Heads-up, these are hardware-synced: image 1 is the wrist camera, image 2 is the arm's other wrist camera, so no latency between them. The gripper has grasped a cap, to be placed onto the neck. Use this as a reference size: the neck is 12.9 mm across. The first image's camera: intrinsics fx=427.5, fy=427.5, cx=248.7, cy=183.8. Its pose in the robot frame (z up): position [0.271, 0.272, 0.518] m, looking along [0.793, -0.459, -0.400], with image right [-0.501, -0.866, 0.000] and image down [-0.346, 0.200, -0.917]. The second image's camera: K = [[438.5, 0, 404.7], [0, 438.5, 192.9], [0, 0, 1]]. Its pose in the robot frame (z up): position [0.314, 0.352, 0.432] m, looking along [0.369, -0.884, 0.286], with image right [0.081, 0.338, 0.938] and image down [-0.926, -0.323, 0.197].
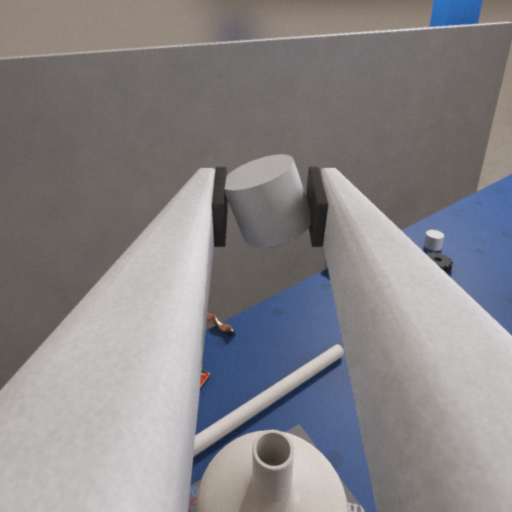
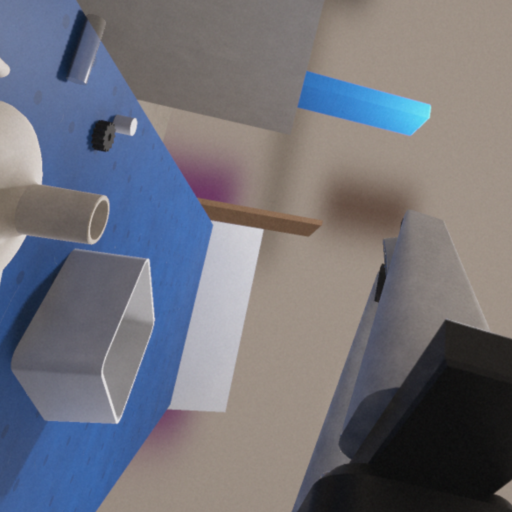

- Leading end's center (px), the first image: [278, 227]
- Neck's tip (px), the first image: [273, 448]
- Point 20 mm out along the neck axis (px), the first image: [274, 402]
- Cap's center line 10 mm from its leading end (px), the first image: [264, 190]
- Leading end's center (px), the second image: [385, 265]
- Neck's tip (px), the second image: [99, 219]
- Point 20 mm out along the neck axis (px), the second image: [183, 233]
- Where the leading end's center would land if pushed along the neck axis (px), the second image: [97, 220]
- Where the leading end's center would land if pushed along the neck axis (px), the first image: [271, 451]

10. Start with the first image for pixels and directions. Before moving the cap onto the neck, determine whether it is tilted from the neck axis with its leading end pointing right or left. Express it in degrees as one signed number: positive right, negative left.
20

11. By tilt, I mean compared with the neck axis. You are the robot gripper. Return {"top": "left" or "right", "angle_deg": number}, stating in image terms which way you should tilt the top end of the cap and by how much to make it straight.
{"top": "right", "angle_deg": 20}

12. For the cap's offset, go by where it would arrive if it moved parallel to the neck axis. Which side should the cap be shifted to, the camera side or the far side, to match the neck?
The far side, 0.9 mm.
